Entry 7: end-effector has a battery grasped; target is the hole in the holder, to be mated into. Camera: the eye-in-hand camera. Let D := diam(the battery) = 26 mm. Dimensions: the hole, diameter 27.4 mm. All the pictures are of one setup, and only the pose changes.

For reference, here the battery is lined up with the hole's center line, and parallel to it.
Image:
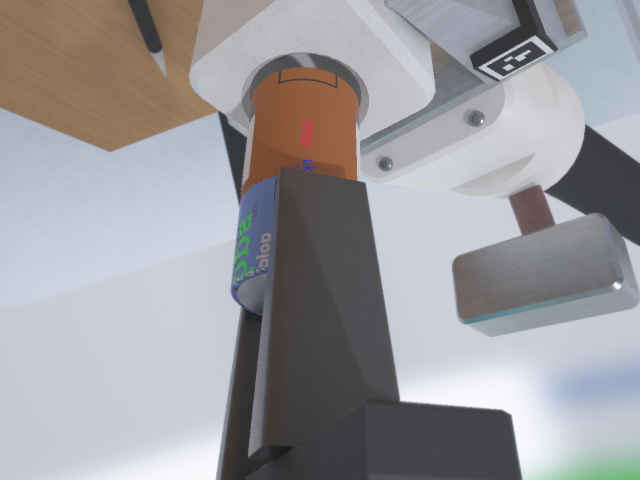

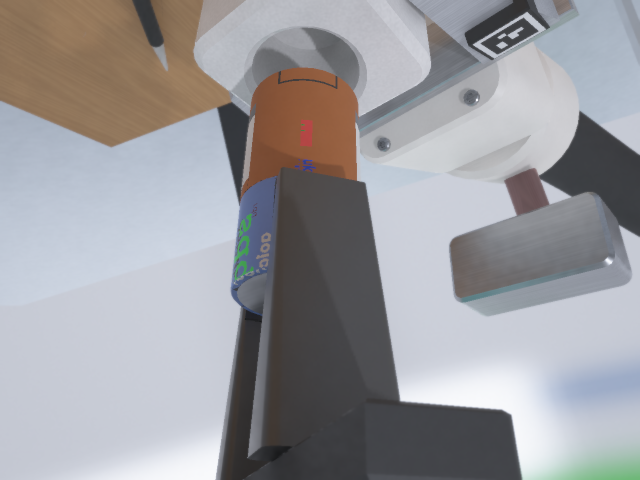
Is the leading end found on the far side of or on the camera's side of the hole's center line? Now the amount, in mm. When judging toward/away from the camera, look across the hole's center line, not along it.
0 mm
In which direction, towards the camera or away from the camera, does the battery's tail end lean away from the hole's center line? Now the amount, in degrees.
0°
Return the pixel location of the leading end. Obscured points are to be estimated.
(305, 108)
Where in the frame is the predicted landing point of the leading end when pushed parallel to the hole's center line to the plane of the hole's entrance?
(306, 78)

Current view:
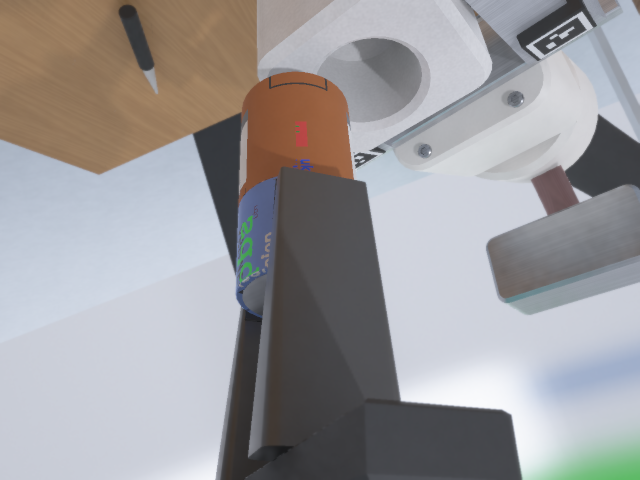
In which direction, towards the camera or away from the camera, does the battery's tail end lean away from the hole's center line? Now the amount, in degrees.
Towards, 1°
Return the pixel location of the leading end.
(295, 113)
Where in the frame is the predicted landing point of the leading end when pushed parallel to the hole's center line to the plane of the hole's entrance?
(294, 94)

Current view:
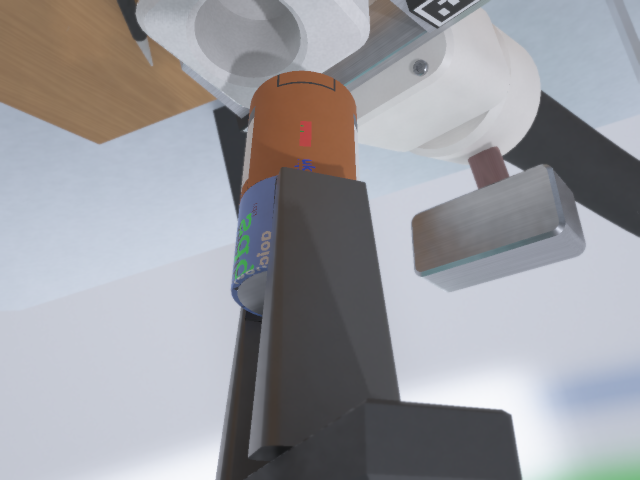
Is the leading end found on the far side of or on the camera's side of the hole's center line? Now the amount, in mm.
Far side, 2 mm
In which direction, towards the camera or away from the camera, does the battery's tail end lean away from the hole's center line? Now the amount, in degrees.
Towards, 1°
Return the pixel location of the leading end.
(303, 112)
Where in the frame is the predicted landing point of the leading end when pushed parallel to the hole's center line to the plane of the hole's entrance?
(305, 55)

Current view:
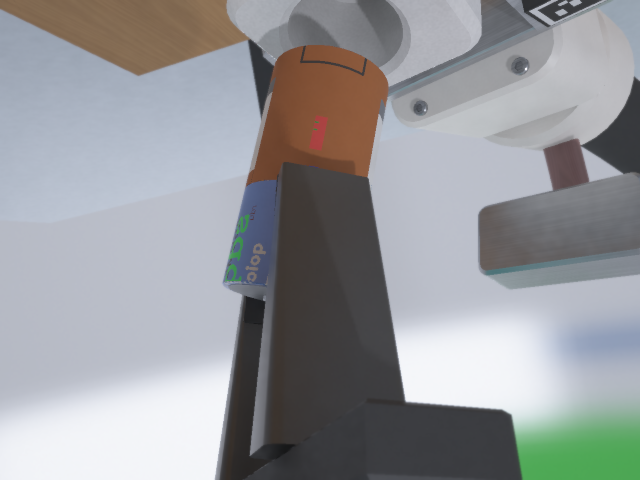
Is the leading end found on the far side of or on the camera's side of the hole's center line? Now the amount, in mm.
Camera's side, 1 mm
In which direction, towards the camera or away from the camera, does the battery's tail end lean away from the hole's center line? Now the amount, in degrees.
Away, 9°
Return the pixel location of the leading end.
(331, 80)
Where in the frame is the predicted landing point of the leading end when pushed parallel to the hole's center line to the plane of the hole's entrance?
(335, 36)

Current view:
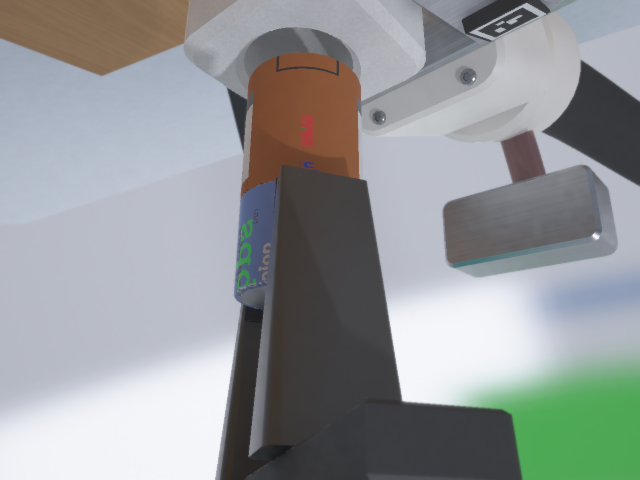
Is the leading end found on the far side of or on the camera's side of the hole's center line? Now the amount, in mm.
Camera's side, 6 mm
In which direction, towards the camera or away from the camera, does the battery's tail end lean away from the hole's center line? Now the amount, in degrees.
0°
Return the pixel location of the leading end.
(304, 89)
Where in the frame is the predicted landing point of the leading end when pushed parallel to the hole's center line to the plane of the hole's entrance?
(305, 56)

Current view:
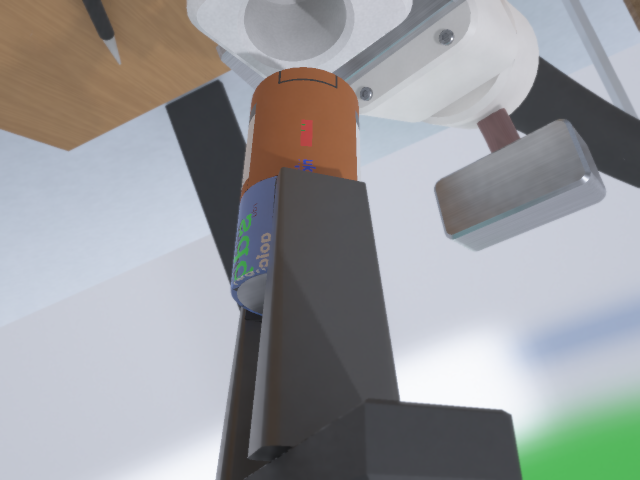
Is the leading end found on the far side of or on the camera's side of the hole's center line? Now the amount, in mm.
Far side, 2 mm
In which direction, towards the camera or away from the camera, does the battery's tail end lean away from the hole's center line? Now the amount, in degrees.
Towards, 2°
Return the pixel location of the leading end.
(305, 107)
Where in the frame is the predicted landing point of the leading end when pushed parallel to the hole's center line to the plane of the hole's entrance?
(294, 32)

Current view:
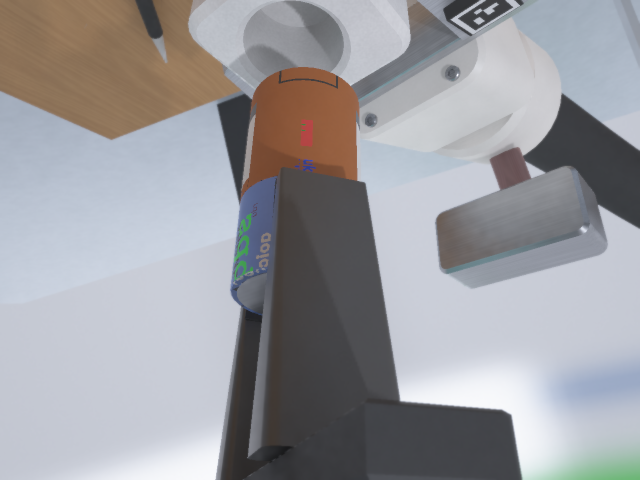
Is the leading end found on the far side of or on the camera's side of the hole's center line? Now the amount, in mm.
Camera's side, 3 mm
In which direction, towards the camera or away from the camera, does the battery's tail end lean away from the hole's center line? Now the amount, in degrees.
0°
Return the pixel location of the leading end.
(305, 107)
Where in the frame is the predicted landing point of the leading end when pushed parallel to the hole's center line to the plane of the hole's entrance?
(308, 42)
